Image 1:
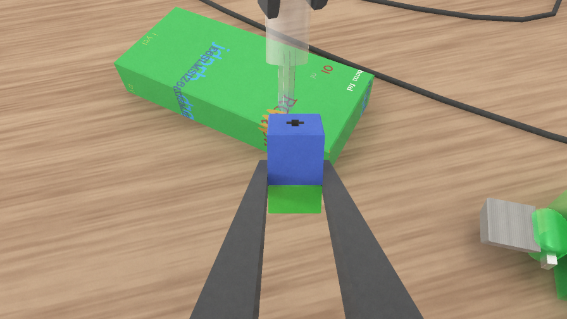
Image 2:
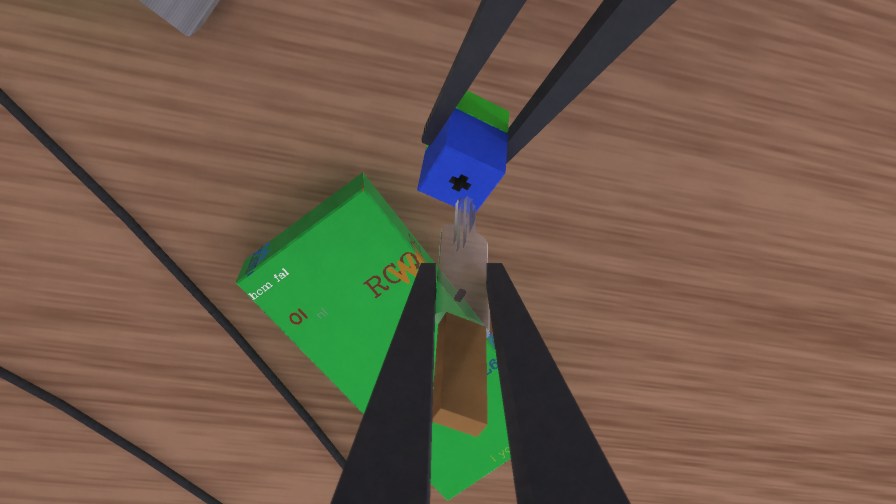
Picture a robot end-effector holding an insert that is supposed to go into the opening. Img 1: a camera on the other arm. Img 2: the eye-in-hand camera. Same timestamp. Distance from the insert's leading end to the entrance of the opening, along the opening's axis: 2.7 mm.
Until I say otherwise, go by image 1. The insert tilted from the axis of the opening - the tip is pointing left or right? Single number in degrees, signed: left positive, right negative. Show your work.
Tip at (285, 110)
20 mm back along its center line: (287, 35)
If it were straight, that would be at (285, 31)
The difference has a component of 2.0 px right
At about 4.25 px/mm, that's 2.0 / 4.25 = 0.5 mm
Its back end leans asin(0.5 / 20) = 1° that way, so its tip points left
Answer: 1
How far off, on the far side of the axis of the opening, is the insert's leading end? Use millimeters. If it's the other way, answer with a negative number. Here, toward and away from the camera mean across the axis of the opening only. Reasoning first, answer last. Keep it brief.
Image 1: tip at (285, 110), opening at (295, 122)
Image 2: tip at (465, 201), opening at (460, 183)
Let g be the gap along the axis, d the offset away from image 1's camera, and s the offset to the right in image 1
s ≈ -2.5 mm
In image 1 it looks 3.1 mm out along the axis: 0.93 g + 0.37 d = 3.1
In image 2 it looks 3.6 mm out along the axis: 0.65 g + 0.71 d - 0.29 s = 3.6
Solving: g = 2.7 mm, d = 1.6 mm
Answer: 1.6
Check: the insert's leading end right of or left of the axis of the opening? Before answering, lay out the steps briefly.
Tip at (285, 110), opening at (295, 122)
Gap along the axis ≈ 2.7 mm
Pushed straight in, it lands at (285, 120)
Its miss has a component of 9.7 px left
Scale that way ≈ 3.8 px/mm
Offset = 9.7 / 3.8 = 2.6 mm
Answer: Left
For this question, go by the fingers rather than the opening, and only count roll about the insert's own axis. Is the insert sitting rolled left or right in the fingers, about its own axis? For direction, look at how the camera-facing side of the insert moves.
Left
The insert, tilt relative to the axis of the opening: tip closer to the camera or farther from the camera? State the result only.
Farther
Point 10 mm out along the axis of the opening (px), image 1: (295, 85)
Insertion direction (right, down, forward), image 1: [0.00, 0.89, 0.45]
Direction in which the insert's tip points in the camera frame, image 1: [-0.02, 0.79, 0.61]
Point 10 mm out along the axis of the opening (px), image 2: (455, 214)
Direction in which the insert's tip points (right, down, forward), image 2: [0.04, -0.59, 0.80]
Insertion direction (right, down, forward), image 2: [0.10, -0.72, 0.69]
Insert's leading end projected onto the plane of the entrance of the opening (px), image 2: (466, 192)
